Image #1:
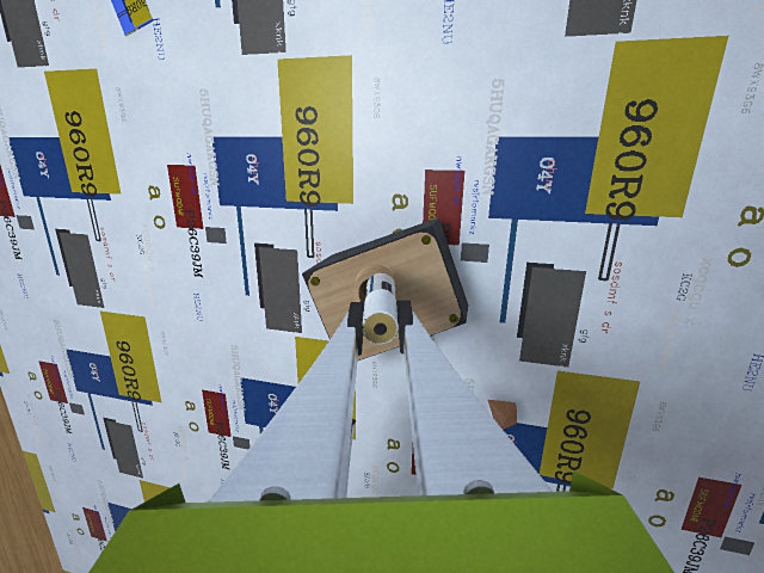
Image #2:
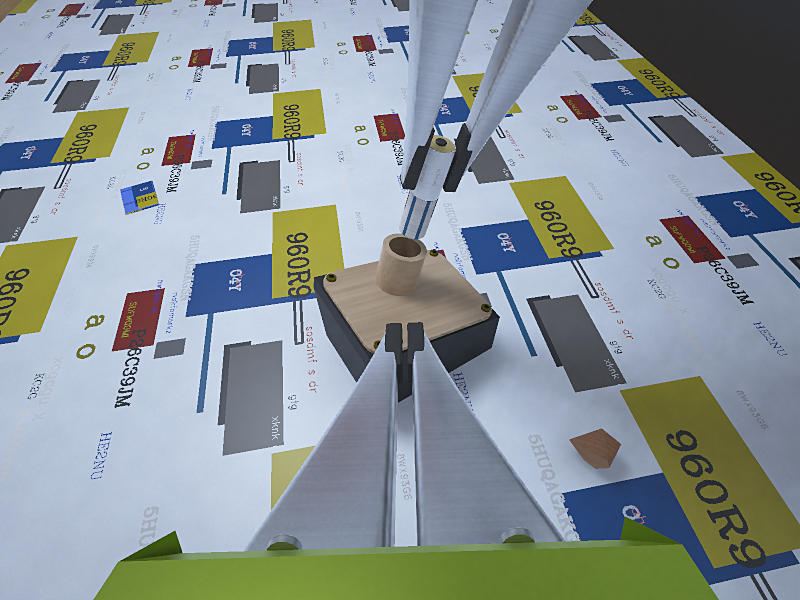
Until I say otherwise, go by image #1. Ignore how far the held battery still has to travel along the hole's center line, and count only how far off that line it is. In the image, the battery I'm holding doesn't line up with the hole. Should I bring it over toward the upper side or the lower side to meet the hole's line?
lower
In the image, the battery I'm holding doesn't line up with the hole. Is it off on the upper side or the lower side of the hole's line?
upper
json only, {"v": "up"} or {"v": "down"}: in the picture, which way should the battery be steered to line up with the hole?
{"v": "down"}
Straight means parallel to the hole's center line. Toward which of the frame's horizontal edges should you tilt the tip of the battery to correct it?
Toward the bottom edge
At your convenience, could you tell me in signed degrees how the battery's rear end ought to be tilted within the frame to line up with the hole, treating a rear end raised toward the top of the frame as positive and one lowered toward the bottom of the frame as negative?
+6.5°
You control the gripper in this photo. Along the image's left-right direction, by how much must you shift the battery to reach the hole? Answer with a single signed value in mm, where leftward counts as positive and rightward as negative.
+3.5 mm
